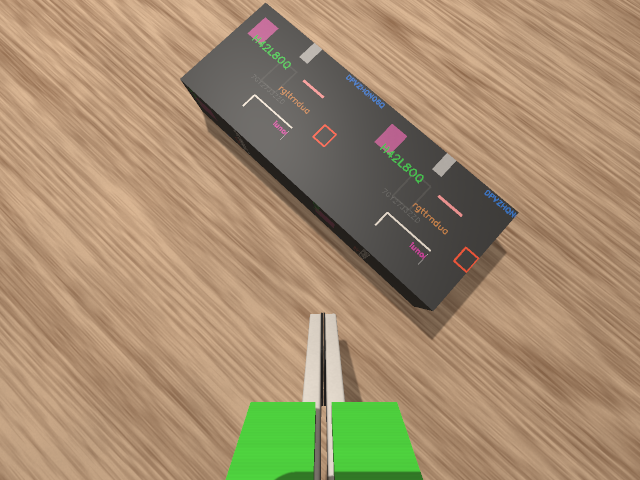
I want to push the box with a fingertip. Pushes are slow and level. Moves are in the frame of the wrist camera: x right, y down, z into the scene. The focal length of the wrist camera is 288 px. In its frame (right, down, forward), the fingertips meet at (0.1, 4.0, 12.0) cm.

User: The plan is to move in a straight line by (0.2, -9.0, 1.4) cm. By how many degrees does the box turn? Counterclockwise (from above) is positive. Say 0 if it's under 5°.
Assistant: 0
